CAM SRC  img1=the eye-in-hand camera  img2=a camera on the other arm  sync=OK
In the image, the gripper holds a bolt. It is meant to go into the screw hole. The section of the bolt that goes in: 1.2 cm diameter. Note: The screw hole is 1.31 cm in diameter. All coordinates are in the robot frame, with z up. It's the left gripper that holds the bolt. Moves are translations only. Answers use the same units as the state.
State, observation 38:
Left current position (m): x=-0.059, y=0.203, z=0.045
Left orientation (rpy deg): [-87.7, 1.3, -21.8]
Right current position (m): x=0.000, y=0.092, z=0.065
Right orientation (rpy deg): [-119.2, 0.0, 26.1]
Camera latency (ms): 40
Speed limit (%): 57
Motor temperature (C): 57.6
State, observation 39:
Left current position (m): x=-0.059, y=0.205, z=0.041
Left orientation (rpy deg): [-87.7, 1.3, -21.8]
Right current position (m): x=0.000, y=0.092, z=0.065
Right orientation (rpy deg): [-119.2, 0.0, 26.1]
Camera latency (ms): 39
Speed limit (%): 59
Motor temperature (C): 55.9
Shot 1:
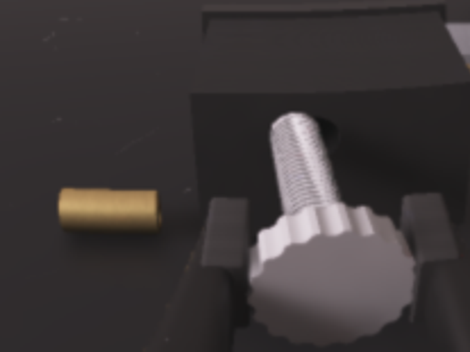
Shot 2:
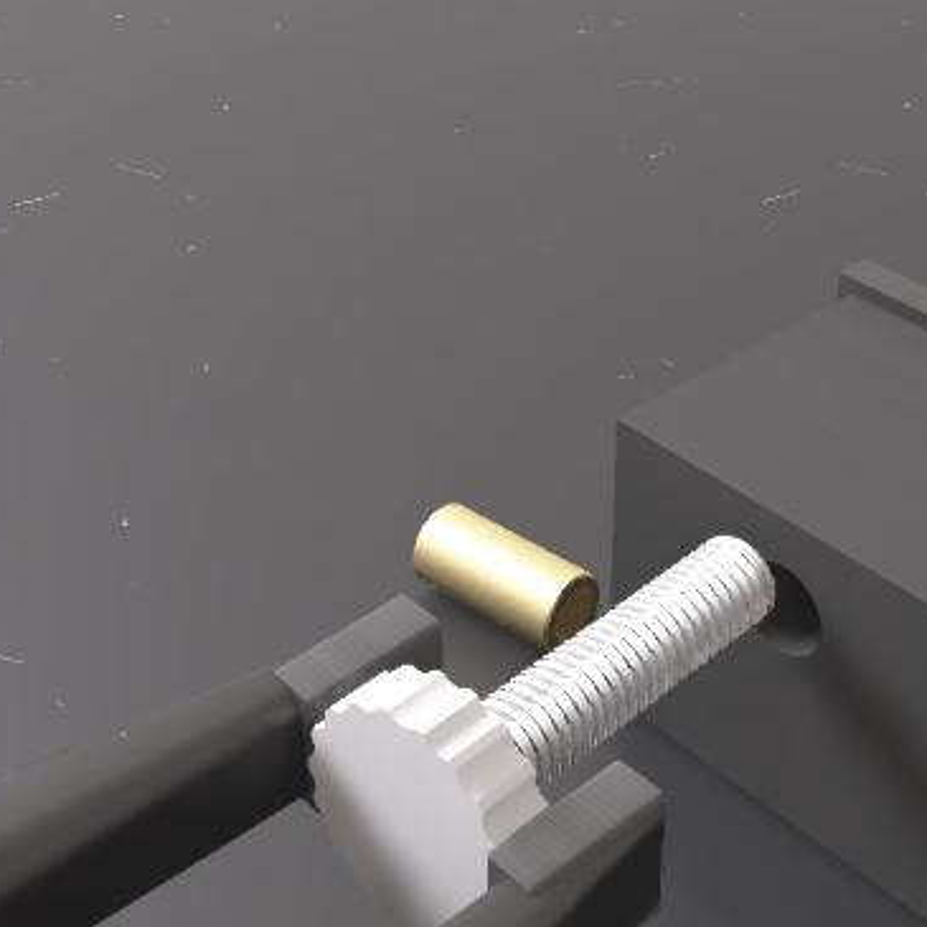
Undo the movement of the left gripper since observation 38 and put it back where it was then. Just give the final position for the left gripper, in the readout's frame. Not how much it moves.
x=-0.059, y=0.203, z=0.045
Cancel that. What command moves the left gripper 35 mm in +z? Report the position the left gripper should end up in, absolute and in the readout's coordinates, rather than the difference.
x=-0.059, y=0.205, z=0.076
